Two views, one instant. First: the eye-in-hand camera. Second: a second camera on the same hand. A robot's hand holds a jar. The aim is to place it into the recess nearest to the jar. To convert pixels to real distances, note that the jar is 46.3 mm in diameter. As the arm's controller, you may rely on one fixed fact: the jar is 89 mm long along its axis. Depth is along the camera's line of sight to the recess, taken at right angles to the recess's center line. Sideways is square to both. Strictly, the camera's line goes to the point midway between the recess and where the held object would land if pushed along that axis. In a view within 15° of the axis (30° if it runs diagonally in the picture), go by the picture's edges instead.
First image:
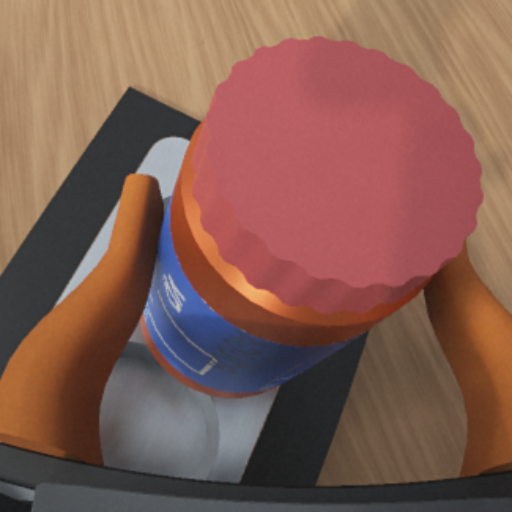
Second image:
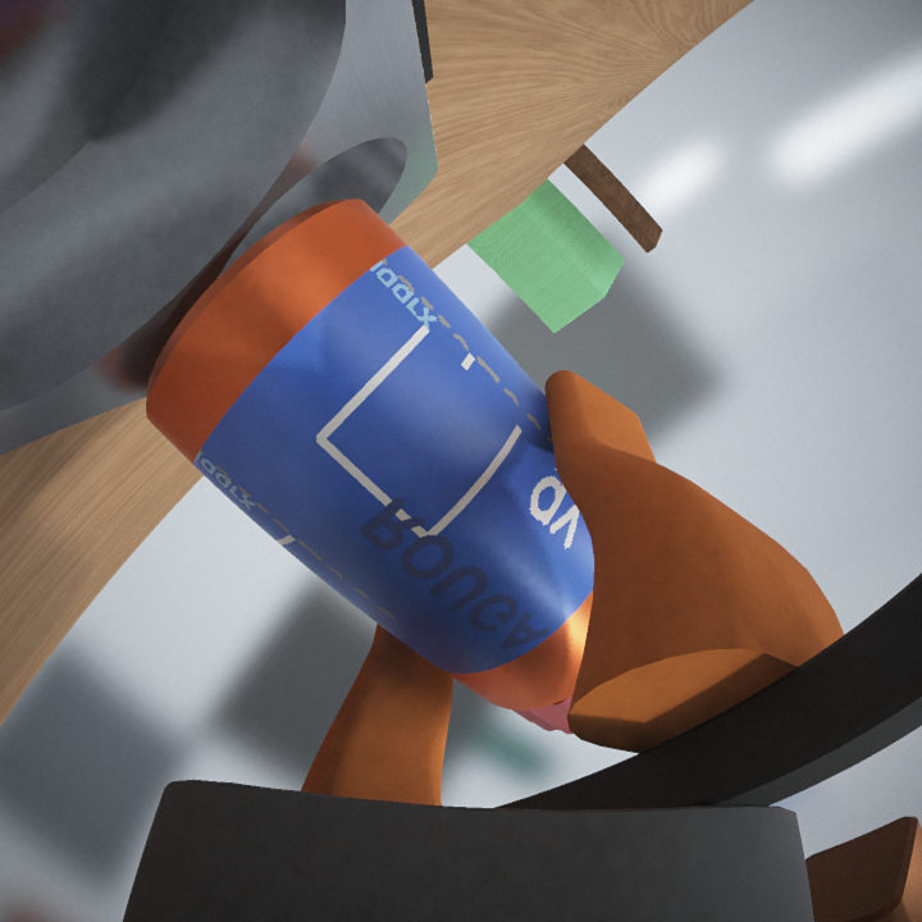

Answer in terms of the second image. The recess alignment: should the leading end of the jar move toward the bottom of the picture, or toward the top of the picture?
Up

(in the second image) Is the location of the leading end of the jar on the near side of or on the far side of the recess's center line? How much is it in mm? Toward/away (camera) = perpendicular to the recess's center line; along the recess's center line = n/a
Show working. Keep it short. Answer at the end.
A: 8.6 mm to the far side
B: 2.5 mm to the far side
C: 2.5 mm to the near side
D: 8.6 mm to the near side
The second image: leading end at x=248, y=303, recess at x=307, y=246
The first image: leading end at x=226, y=316, recess at x=203, y=267
Let g be the gap along the axis, d the offset away from the second image's camera, and s the offset downward in the second image
s ≈ 13.1 mm
In the second image it looks -0.9 mm out along the axis: 0.95 g + 0.3 d - 0.02 s = -0.9
In the first image it looks -10.7 mm out along the axis: 0.31 g + 0.91 d - 0.27 s = -10.7
Solving: g = 2.0 mm, d = -8.6 mm
So: D

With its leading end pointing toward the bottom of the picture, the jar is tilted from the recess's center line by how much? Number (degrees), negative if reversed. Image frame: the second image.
-2

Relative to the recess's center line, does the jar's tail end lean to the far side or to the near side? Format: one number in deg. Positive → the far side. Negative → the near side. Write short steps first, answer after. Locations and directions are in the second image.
Leading end at x=248, y=303
50 mm back along its center line: x=468, y=518
If it were straight, that would be at x=479, y=520
The difference has a component of 8.6 px to the far side
At about 1.97 px/mm, that's 8.6 / 1.97 = 4.4 mm
Its tail end leans asin(4.4 / 50) = 5° that way, so its leading end points to the near side
So: 5

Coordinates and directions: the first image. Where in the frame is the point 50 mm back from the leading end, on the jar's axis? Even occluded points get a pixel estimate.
x=279, y=249

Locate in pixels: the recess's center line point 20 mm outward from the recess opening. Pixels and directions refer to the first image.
x=212, y=244

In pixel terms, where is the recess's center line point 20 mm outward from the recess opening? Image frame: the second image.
x=390, y=324

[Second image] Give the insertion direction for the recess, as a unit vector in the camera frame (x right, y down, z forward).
[-0.71, -0.67, -0.22]

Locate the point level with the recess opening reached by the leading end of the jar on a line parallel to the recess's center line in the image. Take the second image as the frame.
x=240, y=294

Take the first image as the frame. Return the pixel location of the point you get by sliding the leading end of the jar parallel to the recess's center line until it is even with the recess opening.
x=225, y=318

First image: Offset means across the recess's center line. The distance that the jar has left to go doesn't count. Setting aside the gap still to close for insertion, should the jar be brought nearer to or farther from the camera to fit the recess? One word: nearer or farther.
farther

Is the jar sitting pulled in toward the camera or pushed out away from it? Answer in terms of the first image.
Pulled in toward the camera, 10.8 mm.
